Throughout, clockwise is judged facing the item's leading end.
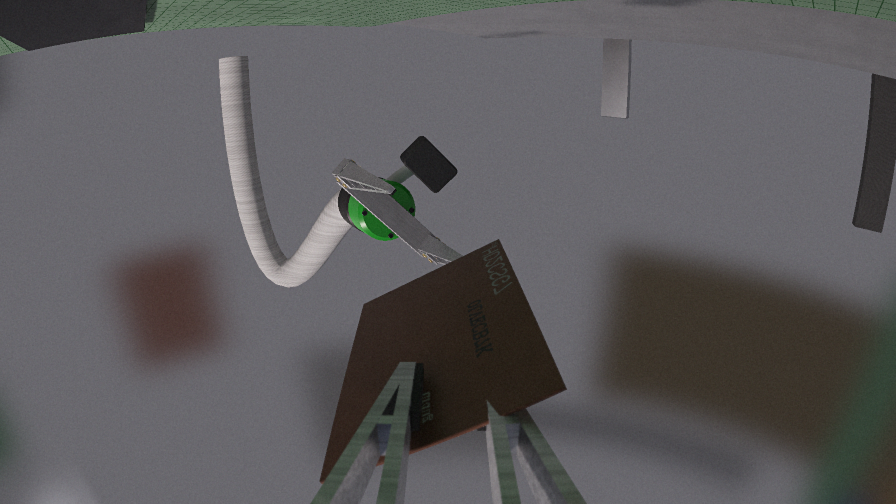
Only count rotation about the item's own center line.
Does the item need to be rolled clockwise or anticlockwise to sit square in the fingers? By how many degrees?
26.6° anticlockwise
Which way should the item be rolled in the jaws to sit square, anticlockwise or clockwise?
Anticlockwise
